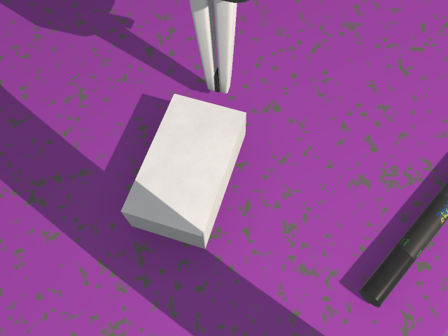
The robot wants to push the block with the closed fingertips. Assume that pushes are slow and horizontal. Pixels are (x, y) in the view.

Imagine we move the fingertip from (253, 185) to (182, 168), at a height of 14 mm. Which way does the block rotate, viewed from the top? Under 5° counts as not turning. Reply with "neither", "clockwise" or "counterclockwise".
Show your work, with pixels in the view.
In the view, it goes mostly left.
The center of mass is at (189, 169).
The push's line passes through the center of mass.
Pushing left, through the center of mass, slides it with almost no turn.
Answer: neither
